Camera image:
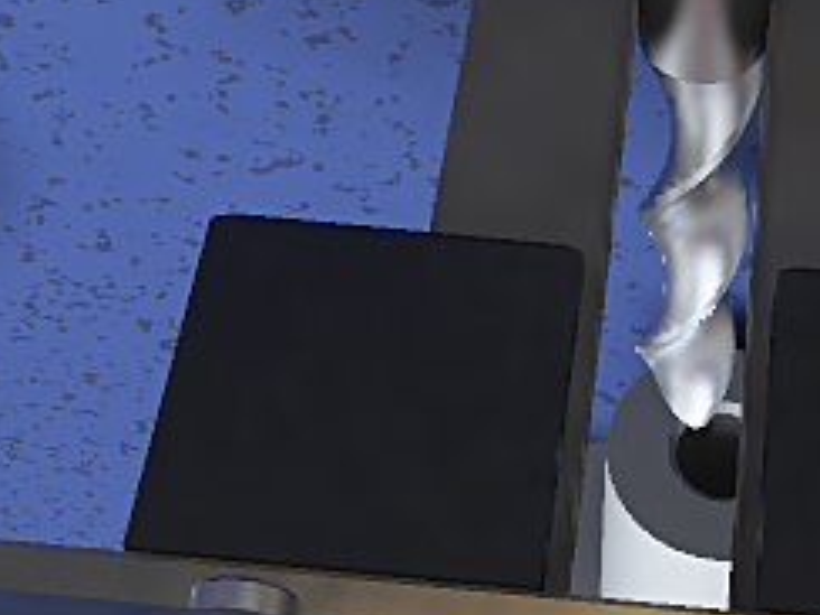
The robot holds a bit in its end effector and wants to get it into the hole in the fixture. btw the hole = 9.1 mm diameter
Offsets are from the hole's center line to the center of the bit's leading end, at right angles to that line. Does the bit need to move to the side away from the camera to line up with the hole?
Yes
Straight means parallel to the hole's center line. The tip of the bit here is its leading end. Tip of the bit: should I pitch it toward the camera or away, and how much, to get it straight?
Toward, 2°
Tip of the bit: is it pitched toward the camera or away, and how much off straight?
Away, 2°
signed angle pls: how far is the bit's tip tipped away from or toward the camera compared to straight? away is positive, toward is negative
+2°
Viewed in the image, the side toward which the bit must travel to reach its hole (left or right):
Right
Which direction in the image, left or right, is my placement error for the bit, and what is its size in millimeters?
Left, 4.5 mm
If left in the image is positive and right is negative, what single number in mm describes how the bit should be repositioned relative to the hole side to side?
-4.5 mm
